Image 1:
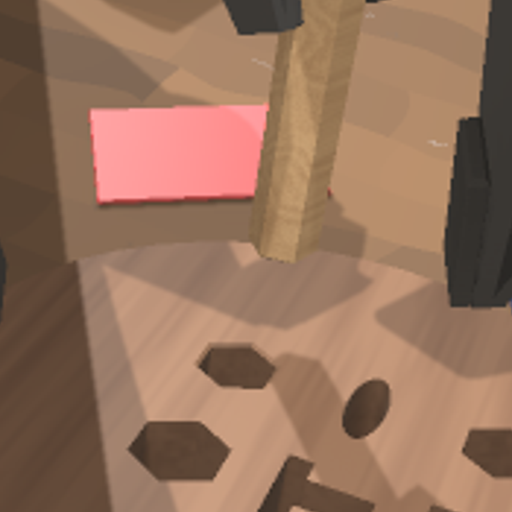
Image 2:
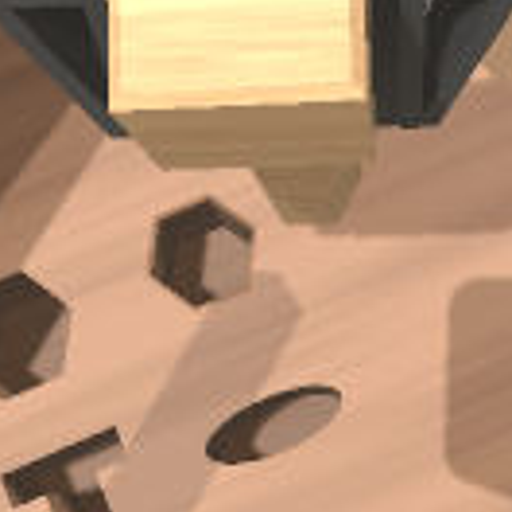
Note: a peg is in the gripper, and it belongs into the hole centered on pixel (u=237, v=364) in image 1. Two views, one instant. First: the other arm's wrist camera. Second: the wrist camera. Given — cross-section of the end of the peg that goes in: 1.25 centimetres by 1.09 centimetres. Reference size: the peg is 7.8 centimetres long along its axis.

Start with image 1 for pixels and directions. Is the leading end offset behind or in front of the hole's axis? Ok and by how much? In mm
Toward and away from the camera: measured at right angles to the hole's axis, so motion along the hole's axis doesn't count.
behind, 15 mm
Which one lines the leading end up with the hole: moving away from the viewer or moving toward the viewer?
toward
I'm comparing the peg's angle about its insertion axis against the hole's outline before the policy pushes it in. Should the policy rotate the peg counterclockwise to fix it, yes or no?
Yes.
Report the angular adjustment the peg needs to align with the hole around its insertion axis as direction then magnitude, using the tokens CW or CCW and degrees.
CCW 22
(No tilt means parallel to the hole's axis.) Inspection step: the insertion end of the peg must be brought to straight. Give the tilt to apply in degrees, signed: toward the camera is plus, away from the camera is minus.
2°
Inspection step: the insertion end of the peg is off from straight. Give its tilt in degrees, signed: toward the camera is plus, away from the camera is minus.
-2°
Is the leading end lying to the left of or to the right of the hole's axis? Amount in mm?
right, 4 mm
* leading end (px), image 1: x=281, y=246
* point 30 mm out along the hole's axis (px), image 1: x=263, y=215
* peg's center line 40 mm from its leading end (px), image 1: x=318, y=32
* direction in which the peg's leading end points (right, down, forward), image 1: [-0.11, 0.76, 0.64]
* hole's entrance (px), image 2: x=201, y=252
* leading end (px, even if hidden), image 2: x=310, y=179
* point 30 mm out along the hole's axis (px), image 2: x=172, y=212
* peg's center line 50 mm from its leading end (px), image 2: x=271, y=75
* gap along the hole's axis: 16 mm
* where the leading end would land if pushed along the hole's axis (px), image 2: x=314, y=203
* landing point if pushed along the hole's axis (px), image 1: x=267, y=320
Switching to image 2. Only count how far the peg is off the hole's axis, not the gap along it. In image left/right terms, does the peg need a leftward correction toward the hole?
Yes
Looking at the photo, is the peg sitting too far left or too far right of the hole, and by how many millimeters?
Too far right, 15 mm
